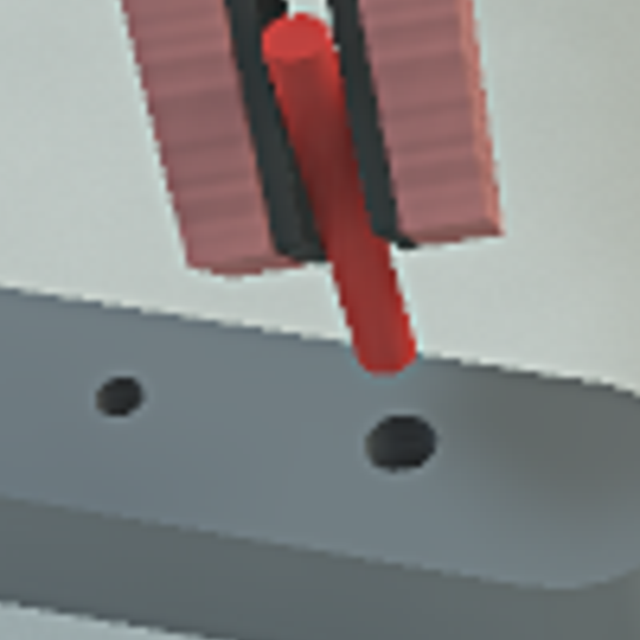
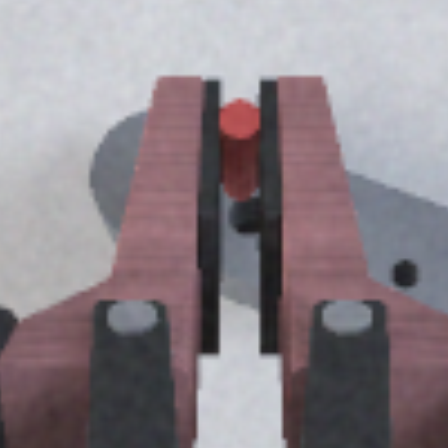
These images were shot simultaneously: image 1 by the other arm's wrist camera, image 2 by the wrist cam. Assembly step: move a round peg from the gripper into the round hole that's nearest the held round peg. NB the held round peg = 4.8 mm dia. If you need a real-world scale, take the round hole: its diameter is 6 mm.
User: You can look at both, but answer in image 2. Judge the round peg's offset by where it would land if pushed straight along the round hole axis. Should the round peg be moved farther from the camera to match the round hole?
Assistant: No

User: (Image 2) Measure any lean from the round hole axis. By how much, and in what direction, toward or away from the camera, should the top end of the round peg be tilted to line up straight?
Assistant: 3° away from the camera

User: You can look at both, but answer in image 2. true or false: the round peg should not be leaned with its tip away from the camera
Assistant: true

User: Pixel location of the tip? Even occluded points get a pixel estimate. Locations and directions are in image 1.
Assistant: [387, 352]

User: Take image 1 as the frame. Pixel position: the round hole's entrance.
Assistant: [400, 443]

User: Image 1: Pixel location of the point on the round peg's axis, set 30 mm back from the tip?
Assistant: [295, 37]

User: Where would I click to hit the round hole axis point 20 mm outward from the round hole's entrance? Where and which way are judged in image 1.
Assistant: [355, 270]

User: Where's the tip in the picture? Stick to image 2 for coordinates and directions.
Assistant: [240, 184]

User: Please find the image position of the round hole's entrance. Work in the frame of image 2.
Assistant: [248, 215]

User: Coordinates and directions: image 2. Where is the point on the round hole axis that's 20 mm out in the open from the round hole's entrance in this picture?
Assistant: [245, 172]

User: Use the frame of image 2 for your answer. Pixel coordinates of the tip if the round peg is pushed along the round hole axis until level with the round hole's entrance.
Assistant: [242, 209]

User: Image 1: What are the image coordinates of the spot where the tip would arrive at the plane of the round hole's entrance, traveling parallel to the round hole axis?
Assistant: [412, 451]
